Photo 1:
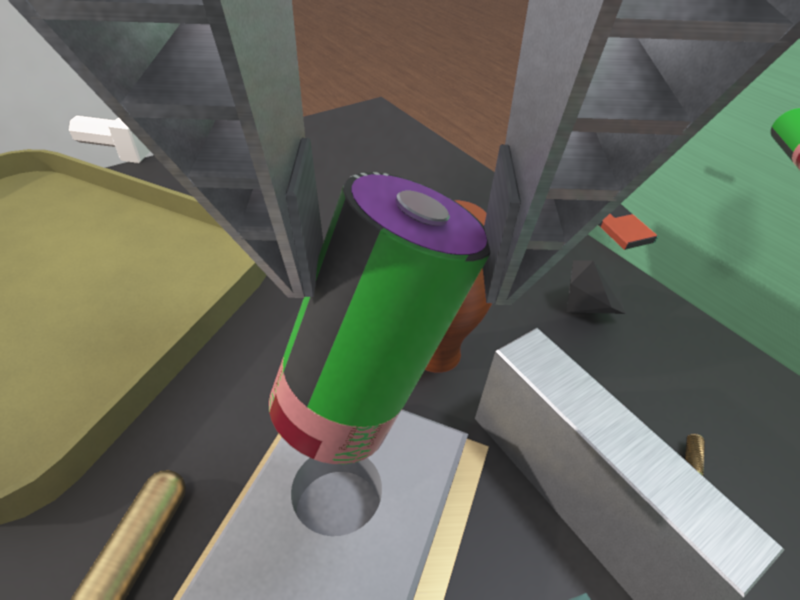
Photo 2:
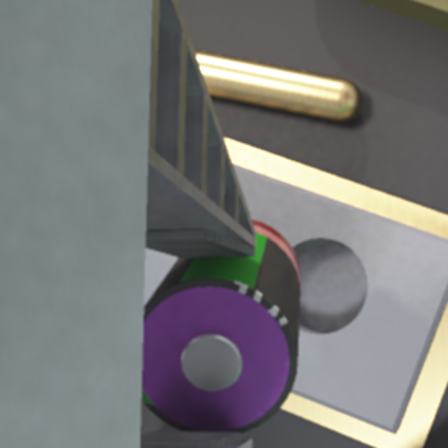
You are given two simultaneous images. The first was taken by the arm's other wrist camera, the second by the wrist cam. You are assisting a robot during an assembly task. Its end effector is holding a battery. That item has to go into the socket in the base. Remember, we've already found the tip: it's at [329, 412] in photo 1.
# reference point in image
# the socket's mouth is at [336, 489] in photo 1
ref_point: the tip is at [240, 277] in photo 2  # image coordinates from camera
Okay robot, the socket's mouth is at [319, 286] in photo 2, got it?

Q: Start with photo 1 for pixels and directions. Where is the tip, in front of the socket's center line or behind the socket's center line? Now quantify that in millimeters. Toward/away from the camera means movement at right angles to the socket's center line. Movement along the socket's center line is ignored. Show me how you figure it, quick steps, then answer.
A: Tip at [329, 412], socket at [336, 489]
Gap along the axis ≈ 54.7 mm
Pushed straight in, it lands at [337, 514]
Its miss has a component of 25.0 px toward the viewer
Scale that way ≈ 3.34 px/mm
Offset = 25.0 / 3.34 = 7.5 mm
=> In front, 7.5 mm
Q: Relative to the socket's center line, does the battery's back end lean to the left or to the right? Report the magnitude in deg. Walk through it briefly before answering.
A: Tip at [329, 412]
50 mm back along its center line: [421, 211]
If it were straight, that would be at [314, 223]
The difference has a component of 111.5 px to the right
At about 6.56 px/mm, that's 111.5 / 6.56 = 17.0 mm
Its back end leans asin(17.0 / 50) = 20° that way, so its tip points to the left
=> Right, 20°
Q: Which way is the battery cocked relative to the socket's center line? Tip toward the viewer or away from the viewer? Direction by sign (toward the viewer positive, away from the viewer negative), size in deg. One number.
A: 8
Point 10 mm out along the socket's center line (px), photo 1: [335, 474]
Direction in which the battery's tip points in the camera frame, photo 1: [-0.37, 0.76, 0.53]
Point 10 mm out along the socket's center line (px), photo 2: [313, 284]
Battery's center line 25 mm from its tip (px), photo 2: [228, 312]
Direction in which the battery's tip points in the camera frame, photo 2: [-0.02, -0.30, 0.95]
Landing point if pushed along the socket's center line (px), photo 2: [293, 289]
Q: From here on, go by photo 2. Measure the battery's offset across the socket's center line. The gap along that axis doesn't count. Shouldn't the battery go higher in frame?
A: Yes
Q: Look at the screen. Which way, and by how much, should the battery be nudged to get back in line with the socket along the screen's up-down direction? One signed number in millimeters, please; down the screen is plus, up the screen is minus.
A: -1.0 mm
